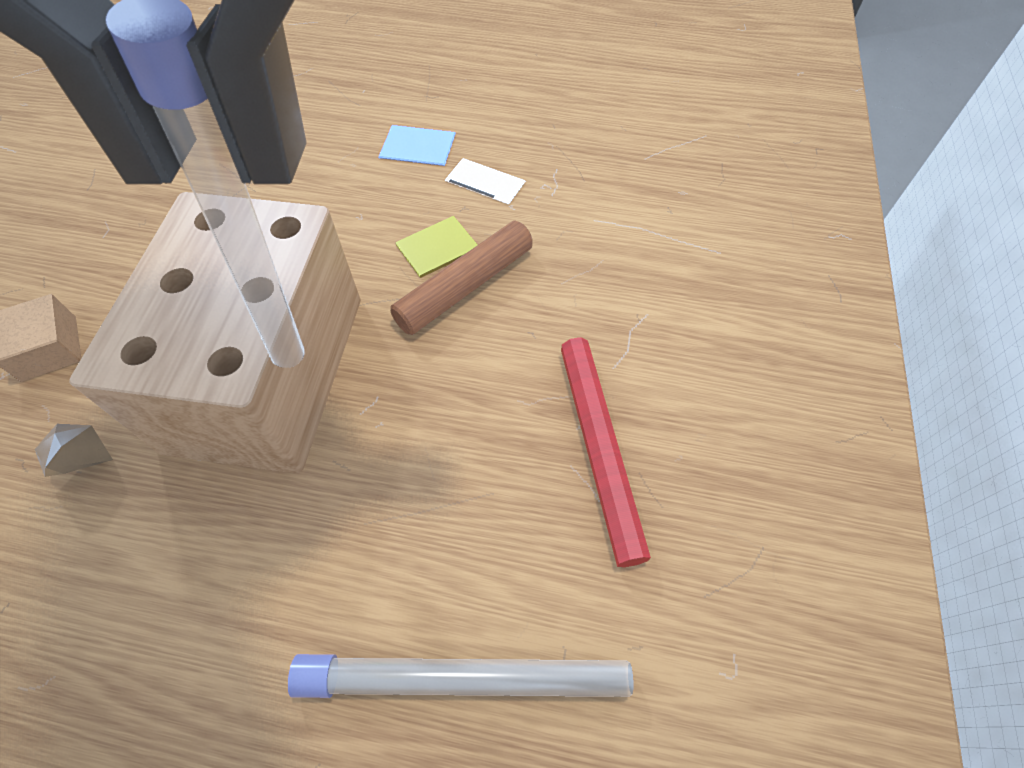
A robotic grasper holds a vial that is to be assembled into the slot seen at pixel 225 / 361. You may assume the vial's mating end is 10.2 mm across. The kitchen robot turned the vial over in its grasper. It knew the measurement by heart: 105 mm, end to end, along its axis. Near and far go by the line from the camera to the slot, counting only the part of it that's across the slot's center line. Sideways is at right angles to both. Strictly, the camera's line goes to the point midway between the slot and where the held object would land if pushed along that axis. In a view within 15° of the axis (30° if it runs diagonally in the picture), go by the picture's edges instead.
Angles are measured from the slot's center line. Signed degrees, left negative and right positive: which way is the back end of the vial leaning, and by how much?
+4°
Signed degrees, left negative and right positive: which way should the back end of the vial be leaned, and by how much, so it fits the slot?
-4°
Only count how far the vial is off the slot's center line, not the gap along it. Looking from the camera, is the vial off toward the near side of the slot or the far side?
Near side
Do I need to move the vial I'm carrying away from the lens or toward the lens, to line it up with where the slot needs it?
I need to move it away from the lens.
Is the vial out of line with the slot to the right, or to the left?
right
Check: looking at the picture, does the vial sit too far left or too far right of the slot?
Too far right
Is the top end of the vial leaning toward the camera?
Yes
